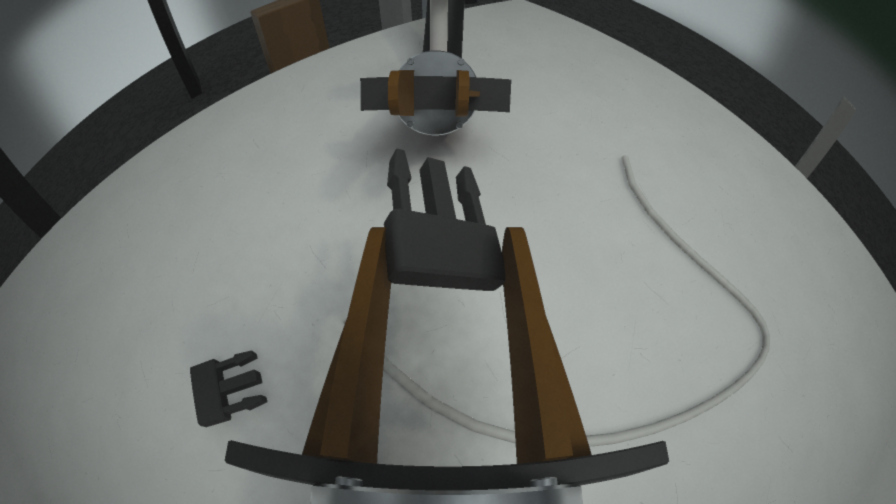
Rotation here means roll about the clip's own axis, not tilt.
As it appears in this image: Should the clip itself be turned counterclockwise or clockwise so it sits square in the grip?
counterclockwise
